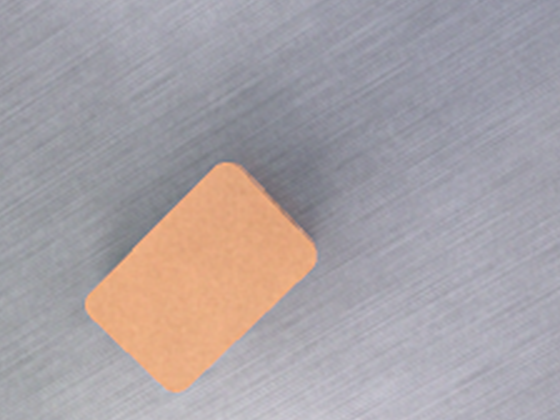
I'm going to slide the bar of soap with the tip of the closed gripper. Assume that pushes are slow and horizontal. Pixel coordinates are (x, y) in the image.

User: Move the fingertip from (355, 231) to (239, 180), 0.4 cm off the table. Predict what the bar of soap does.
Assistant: It slides, and turns counterclockwise by about 30° (seen from above).
